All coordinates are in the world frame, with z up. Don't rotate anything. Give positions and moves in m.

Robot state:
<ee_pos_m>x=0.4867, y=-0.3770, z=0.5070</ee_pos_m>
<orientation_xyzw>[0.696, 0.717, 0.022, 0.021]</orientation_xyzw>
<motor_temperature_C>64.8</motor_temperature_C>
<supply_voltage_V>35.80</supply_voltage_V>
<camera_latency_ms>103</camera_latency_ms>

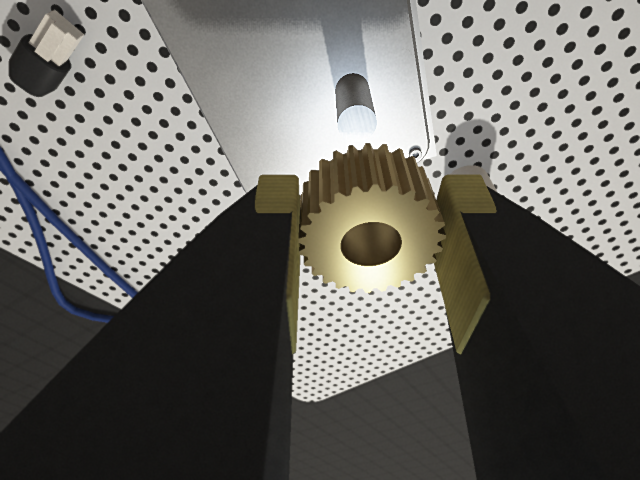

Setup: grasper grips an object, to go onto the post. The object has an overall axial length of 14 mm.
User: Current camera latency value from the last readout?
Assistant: 103 ms
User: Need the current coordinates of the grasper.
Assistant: x=0.4867, y=-0.3770, z=0.5070
